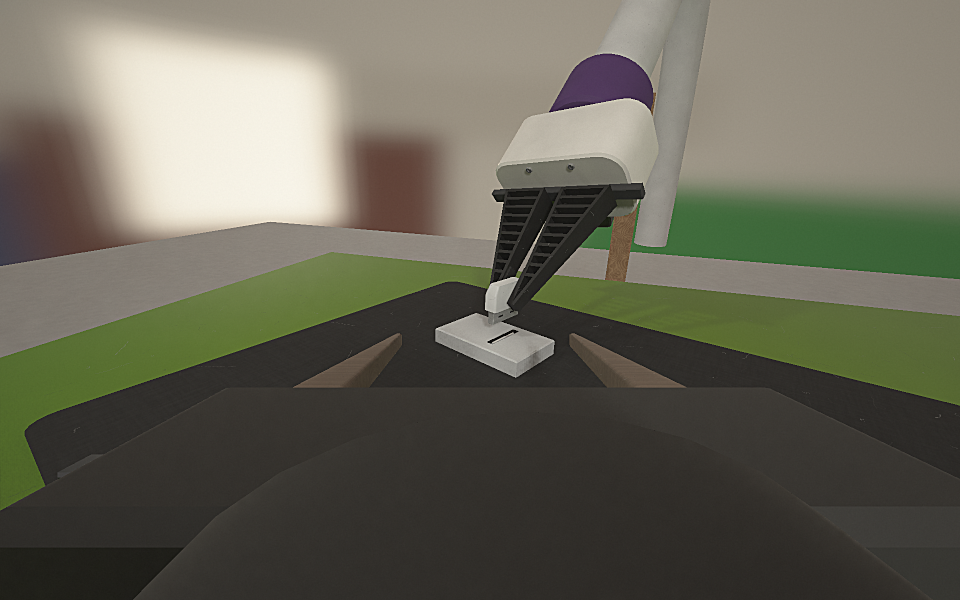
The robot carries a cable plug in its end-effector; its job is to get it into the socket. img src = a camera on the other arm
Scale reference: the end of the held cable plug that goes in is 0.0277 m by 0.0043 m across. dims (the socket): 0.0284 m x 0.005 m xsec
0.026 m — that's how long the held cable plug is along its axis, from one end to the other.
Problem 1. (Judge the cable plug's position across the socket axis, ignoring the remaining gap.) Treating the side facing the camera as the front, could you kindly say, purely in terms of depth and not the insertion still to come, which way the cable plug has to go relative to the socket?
Toward the front

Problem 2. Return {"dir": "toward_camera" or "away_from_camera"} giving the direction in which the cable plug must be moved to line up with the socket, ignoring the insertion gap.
{"dir": "toward_camera"}
